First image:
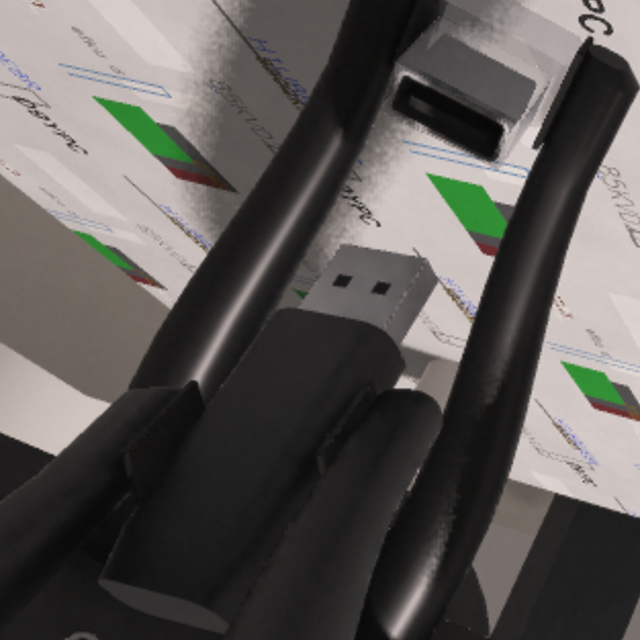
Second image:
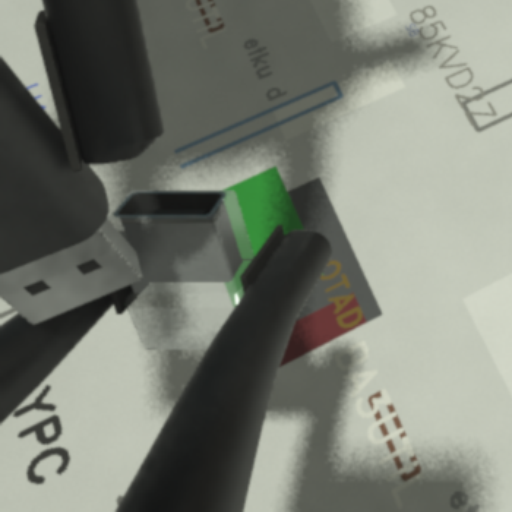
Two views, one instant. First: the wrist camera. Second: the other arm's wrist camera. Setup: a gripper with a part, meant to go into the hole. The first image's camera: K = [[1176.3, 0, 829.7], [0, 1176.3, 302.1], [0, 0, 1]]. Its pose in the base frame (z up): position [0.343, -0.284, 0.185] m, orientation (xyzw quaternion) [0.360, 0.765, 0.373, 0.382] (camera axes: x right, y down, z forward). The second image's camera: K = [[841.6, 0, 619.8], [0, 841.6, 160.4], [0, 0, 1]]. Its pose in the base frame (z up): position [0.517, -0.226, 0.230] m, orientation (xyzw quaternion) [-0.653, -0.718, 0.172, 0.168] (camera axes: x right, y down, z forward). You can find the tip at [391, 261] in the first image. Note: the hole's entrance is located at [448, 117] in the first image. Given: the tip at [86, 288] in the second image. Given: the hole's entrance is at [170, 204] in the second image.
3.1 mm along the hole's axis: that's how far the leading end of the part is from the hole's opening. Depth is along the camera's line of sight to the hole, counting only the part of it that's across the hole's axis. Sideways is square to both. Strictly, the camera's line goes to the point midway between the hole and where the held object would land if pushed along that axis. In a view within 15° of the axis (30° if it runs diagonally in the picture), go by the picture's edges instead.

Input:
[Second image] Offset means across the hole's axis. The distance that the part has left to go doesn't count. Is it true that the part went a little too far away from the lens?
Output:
No
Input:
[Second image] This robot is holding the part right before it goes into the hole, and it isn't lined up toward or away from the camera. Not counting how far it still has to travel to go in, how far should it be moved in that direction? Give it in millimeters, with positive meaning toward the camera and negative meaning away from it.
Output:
-17.3 mm
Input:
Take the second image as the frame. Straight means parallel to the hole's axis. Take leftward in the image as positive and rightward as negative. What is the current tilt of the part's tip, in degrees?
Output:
-11°
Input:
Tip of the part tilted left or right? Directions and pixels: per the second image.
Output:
Right
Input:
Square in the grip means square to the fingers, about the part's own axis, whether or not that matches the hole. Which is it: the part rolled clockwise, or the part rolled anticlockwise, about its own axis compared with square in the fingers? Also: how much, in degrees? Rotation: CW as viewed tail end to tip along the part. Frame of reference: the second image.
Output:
3 degrees anticlockwise
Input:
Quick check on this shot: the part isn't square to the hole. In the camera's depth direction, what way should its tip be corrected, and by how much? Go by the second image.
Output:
Toward the camera, 15°
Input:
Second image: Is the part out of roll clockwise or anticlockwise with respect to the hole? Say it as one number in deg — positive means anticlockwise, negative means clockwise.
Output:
30
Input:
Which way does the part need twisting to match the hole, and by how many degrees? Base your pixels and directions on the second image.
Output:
Clockwise, 30°
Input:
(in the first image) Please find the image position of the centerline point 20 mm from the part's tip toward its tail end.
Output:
[306, 392]
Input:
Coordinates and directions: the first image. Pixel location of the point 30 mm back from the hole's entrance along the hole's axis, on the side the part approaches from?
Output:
[333, 258]
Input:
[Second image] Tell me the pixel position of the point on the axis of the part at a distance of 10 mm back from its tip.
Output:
[39, 240]
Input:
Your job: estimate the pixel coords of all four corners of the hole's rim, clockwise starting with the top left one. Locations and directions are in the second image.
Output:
[134, 193], [223, 193], [208, 215], [116, 215]
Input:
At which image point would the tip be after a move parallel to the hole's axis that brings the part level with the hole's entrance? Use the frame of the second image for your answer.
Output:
[95, 307]
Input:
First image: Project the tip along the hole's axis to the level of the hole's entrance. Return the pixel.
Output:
[401, 248]
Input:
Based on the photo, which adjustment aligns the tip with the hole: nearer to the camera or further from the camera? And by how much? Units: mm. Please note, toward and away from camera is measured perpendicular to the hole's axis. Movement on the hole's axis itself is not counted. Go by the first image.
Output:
20.5 mm nearer
